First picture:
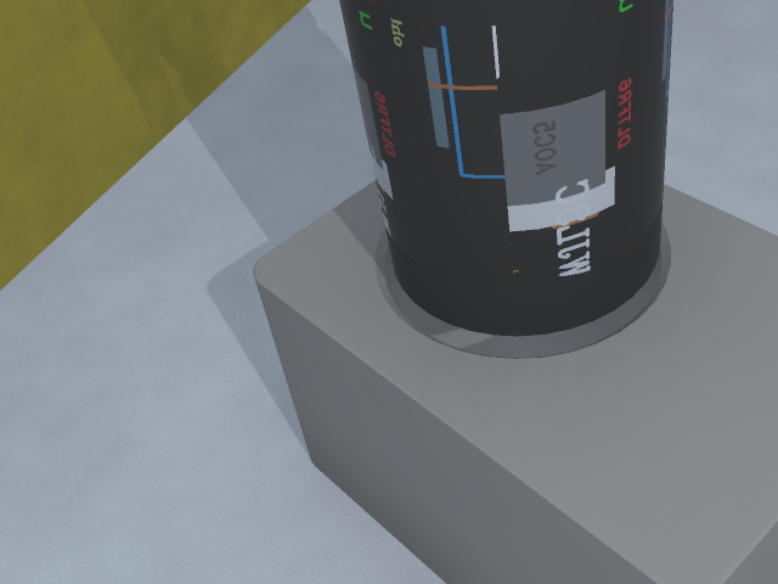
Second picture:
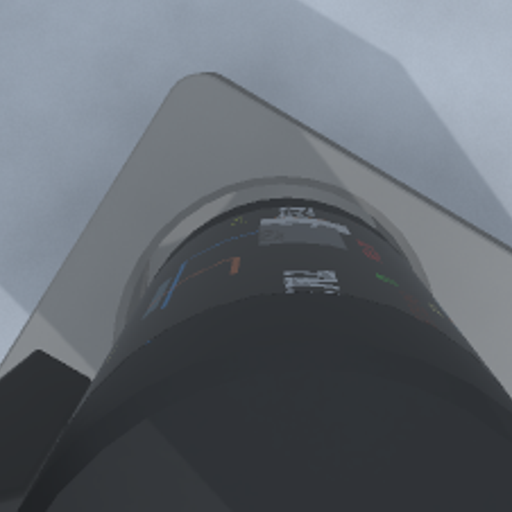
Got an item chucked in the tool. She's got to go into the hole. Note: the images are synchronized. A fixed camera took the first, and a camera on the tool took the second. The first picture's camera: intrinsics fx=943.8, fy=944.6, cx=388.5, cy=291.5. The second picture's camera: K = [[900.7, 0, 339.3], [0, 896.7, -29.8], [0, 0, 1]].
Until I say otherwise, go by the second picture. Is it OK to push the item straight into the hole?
Yes. It's lined up and straight, so slide it straight in.
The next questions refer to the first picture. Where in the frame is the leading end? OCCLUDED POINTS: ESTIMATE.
[523, 246]
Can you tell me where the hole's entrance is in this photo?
[519, 248]
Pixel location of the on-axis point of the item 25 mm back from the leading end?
[516, 161]
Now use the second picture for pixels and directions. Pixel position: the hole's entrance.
[278, 341]
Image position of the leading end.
[284, 346]
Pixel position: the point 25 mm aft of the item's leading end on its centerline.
[286, 384]
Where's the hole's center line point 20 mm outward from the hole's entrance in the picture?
[283, 372]
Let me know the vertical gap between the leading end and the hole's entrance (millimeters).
1.3
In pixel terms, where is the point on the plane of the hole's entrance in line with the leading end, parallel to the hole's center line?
[283, 344]
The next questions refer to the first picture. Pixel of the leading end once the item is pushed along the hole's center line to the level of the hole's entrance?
[523, 250]
